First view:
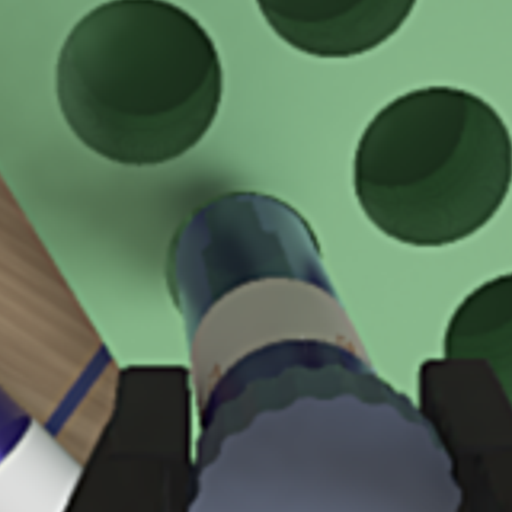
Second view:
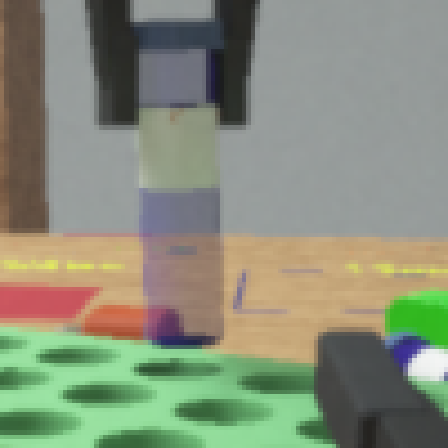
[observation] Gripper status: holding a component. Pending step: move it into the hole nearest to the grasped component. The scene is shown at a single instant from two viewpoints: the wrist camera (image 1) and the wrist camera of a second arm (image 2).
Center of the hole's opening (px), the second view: (176, 369)
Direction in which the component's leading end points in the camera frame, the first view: [-0.07, -0.41, 0.91]
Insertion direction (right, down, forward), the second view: [0.02, 0.97, 0.25]
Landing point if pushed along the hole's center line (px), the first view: (241, 245)
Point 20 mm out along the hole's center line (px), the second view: (176, 292)

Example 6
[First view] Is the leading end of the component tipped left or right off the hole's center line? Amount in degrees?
2° left
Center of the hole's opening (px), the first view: (243, 269)
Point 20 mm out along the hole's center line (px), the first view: (251, 313)
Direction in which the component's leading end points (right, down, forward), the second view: [0.06, 0.96, 0.27]
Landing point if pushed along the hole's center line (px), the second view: (184, 371)
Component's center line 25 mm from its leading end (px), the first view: (261, 317)
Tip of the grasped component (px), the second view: (184, 341)

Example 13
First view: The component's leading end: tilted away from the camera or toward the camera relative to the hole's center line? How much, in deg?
0°
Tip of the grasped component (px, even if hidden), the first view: (244, 260)

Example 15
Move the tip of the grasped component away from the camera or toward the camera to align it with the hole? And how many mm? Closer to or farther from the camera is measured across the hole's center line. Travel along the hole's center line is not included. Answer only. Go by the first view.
3.8 mm away
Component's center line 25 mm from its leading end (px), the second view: (181, 245)
